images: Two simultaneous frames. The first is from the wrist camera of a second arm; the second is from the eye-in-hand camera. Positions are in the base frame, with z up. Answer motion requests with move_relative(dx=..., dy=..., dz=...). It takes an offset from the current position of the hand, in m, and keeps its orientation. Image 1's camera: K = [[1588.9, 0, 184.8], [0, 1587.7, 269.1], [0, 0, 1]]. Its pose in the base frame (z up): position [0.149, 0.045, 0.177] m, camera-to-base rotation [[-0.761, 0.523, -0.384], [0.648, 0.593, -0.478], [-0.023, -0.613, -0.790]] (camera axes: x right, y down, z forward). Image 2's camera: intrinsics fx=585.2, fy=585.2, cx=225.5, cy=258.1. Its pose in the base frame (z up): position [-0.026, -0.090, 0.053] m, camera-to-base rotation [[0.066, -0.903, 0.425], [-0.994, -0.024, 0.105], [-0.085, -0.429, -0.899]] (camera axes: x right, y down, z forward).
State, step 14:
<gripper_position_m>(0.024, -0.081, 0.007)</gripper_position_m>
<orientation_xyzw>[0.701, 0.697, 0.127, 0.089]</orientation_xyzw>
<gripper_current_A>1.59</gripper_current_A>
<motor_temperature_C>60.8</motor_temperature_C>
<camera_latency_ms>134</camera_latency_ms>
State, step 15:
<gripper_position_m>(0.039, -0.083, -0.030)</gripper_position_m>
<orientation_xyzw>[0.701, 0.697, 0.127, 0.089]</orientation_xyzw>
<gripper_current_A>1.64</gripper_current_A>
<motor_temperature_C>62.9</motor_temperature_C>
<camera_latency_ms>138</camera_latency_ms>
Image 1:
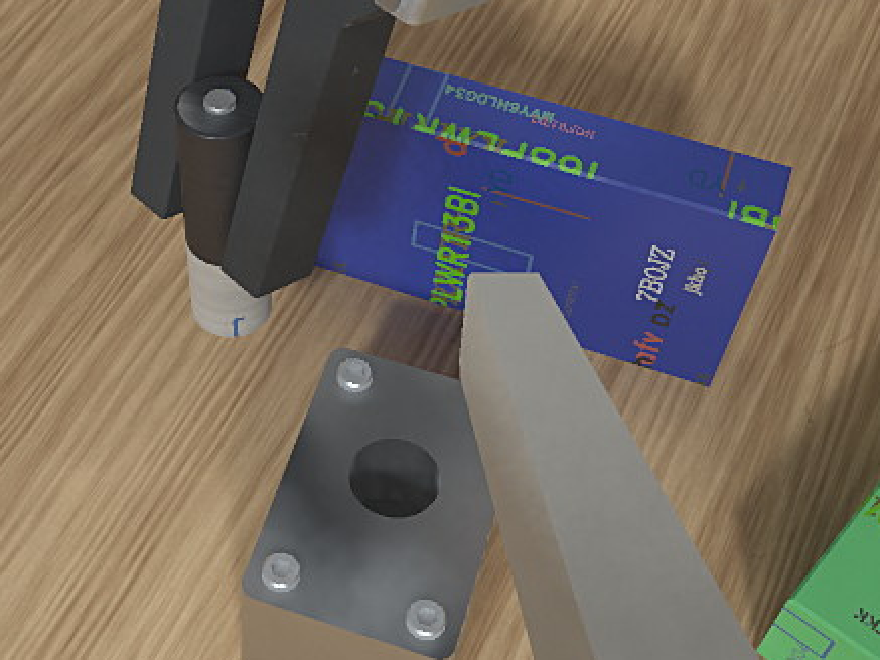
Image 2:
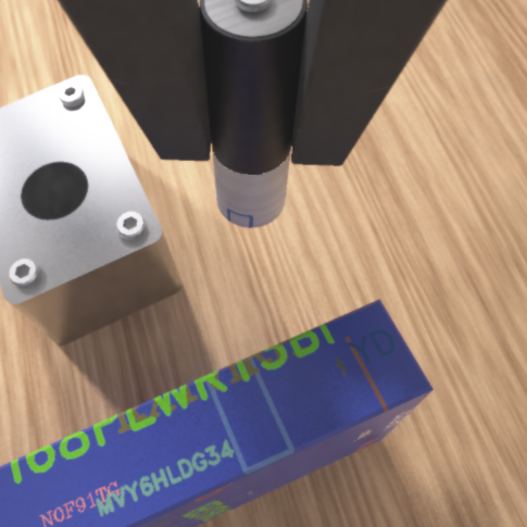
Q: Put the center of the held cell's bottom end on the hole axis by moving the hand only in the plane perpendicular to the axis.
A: move_relative(dx=0.002, dy=0.043, dz=0.000)
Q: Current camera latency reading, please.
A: 138 ms
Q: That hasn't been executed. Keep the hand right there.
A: move_relative(dx=0.000, dy=0.000, dz=0.000)
